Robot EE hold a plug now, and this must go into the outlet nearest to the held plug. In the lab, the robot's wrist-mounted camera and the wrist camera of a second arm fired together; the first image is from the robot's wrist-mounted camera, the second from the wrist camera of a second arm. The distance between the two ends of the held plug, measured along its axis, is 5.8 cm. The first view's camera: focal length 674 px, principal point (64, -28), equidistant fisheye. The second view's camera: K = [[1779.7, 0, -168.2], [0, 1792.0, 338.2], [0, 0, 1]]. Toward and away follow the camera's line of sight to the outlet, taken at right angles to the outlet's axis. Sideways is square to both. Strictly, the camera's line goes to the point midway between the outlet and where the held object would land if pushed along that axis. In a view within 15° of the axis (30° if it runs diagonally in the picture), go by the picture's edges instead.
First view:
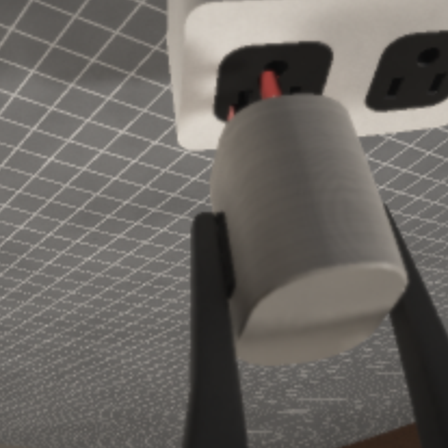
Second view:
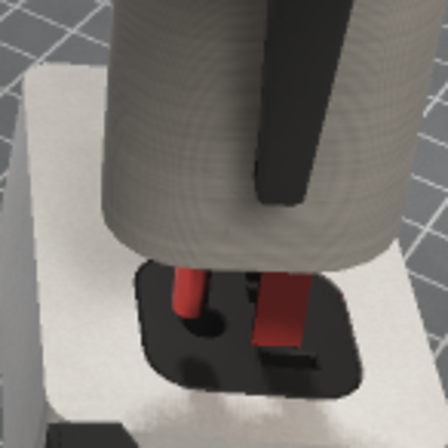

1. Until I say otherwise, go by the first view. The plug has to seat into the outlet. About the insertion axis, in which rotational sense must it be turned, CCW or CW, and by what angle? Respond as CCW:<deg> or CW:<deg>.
CCW:4

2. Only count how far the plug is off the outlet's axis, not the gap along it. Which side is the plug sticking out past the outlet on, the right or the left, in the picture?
left

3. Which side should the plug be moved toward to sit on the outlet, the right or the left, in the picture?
right

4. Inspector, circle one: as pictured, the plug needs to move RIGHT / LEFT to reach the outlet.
Right

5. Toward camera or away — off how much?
4.6 mm toward the camera.

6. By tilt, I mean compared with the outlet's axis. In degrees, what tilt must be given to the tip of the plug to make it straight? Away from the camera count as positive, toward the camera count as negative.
-7°

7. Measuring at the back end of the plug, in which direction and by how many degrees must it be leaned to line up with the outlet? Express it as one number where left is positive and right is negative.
+2°

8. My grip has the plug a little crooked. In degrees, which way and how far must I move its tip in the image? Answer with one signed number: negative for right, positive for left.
-2°

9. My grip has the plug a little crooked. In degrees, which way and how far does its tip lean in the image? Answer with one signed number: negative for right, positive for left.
2°
